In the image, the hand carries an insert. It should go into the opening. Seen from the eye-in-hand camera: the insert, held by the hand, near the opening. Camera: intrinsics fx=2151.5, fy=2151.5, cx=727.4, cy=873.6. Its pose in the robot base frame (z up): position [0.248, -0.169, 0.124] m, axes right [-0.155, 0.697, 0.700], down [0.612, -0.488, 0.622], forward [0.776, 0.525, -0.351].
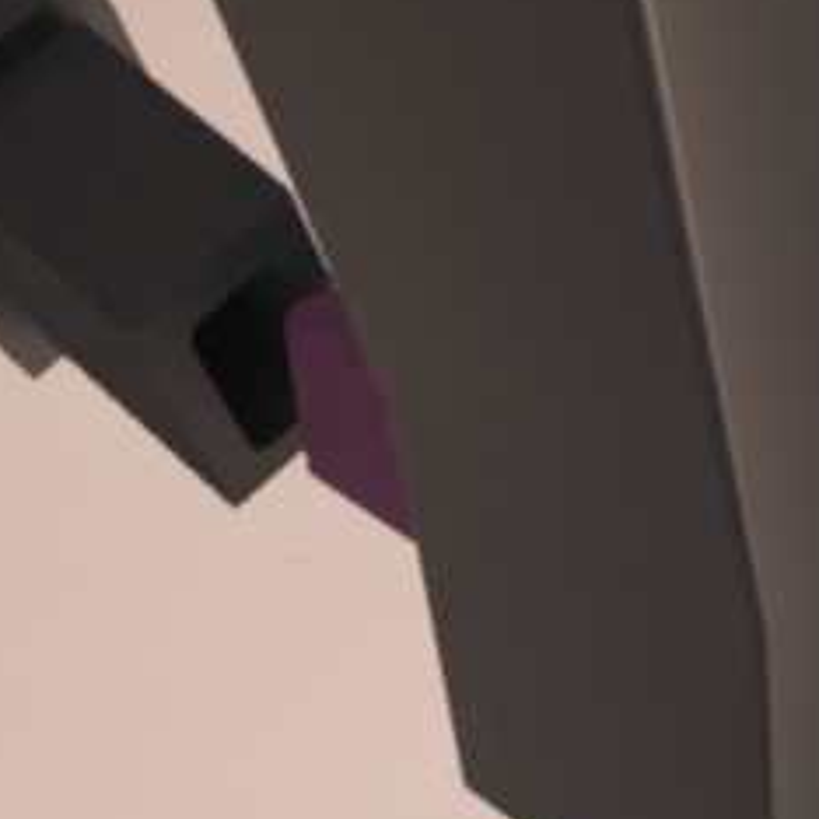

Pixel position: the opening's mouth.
(265,362)
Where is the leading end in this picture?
(330,375)
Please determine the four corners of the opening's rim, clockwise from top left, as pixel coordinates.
(183,334), (273,257), (338,387), (256,459)
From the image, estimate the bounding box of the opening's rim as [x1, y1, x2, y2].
[183, 257, 338, 459]
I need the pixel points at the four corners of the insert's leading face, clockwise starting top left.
(285,312), (351,279), (371,433), (309,467)
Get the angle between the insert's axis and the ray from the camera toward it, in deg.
46
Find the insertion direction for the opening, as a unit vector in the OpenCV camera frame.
[-0.70, -0.62, 0.35]
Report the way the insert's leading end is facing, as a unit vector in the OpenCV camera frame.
[-0.72, -0.51, 0.47]
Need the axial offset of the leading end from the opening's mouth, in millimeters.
3
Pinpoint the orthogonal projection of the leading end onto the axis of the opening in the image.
(297,390)
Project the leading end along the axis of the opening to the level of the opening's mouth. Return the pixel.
(297,347)
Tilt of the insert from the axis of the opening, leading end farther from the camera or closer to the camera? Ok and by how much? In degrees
7 degrees farther
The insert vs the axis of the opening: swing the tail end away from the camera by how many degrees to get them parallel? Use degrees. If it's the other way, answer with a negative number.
7
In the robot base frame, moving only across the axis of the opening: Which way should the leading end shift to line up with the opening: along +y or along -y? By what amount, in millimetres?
3 mm -y
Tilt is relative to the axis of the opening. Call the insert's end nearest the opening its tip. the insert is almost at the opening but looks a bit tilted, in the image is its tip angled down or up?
its tip is angled down.
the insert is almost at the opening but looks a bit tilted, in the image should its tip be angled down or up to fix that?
its tip should be angled up.
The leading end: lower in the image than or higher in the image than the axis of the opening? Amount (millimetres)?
2 mm higher
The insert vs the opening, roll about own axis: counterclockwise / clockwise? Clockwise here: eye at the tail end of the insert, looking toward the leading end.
clockwise
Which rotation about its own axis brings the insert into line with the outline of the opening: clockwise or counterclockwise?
counterclockwise
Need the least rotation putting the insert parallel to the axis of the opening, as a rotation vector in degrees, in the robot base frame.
[1, 9, 0]
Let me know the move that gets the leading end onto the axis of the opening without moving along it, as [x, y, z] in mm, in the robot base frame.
[0.0, -2.5, 0.0]
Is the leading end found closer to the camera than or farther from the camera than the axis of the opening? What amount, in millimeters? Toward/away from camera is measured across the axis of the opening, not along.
2 mm farther
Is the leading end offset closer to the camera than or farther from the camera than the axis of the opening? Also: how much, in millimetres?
2 mm farther
